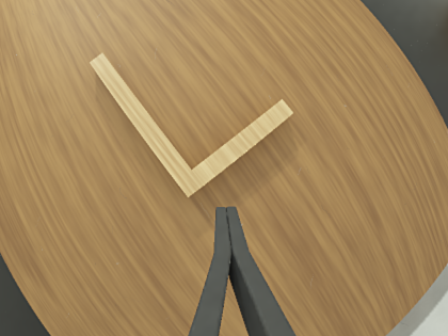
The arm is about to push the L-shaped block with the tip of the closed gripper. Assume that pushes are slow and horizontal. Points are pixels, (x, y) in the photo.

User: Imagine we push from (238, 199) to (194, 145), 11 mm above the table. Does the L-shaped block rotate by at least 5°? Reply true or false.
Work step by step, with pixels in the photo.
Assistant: In the photo, it goes mostly up.
The center of mass is at (180, 127).
The push's line passes through the center of mass.
Pushing up, through the center of mass, slides it with almost no turn.
Answer: false
